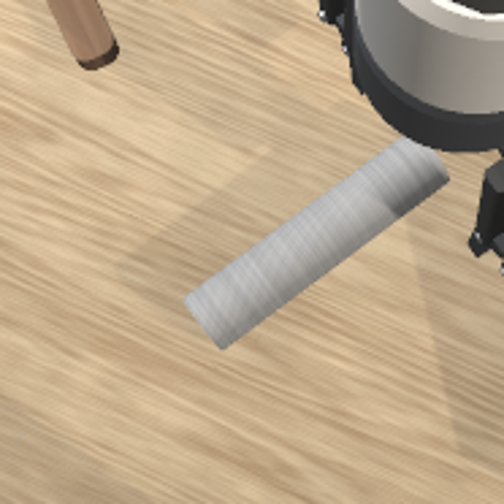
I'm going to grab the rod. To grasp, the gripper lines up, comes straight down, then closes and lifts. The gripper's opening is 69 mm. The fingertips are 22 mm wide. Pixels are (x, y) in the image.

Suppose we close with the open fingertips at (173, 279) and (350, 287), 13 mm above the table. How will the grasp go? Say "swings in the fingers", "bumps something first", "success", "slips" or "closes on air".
success
